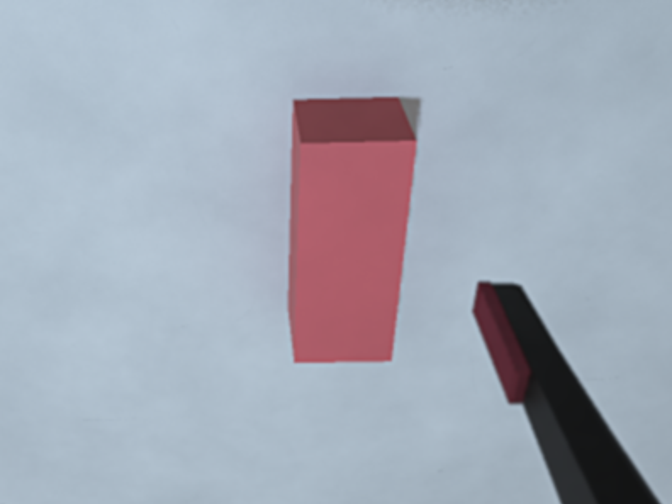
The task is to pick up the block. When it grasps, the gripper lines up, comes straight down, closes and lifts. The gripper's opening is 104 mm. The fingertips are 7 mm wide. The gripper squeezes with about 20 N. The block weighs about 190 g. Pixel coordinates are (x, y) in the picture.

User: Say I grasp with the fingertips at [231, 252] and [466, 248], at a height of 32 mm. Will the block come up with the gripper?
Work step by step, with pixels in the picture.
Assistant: Way in: clear.
The fingers overlap it by 6 mm from their tips.
Width at the pads: 45 mm
Once gripped, the pads press on it head-on.
Weight: about 190 g
Center of mass: [344, 235], 2 mm horizontally from the middle of where it's gripped
The pads can hold that.
Answer: Yes.
